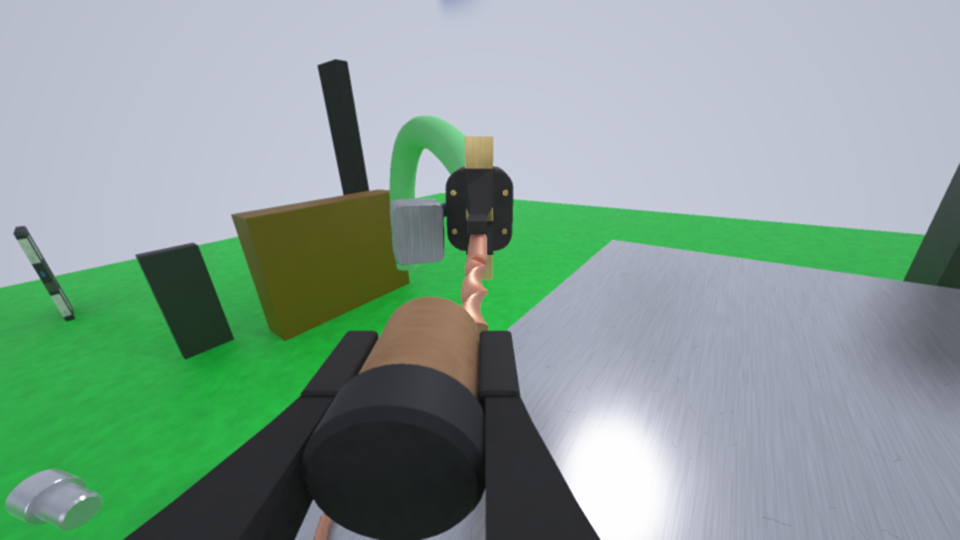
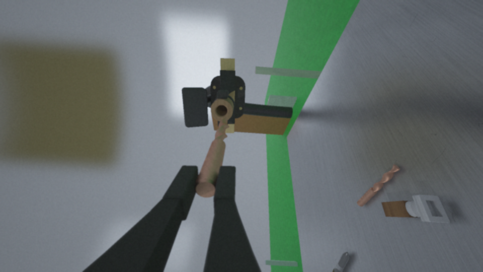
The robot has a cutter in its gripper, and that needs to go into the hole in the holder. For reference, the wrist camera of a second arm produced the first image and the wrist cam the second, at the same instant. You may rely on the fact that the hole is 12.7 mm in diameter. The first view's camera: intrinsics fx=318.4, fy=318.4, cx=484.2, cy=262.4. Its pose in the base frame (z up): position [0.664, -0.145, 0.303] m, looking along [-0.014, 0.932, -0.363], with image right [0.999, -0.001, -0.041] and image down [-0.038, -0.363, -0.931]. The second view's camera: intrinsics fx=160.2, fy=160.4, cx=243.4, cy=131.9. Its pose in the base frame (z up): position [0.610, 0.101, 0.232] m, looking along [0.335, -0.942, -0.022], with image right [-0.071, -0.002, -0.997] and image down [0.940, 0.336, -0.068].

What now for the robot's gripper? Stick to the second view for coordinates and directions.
Shift the cutter 4.4 mm to the left and 9.8 mm toward the top of the picture. Then guide it straight in.
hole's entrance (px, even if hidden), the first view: (433, 338)
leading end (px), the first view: (471, 329)
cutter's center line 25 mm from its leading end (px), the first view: (474, 294)
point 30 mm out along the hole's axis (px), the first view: (446, 291)
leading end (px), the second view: (225, 122)
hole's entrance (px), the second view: (221, 110)
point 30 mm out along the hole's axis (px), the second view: (218, 117)
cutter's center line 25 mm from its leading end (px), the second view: (222, 130)
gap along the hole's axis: 12.3 mm
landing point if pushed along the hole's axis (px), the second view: (226, 119)
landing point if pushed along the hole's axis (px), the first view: (470, 353)
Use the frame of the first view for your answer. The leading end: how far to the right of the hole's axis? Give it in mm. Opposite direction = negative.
10.4
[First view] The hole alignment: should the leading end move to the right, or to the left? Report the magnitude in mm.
10.4 mm left
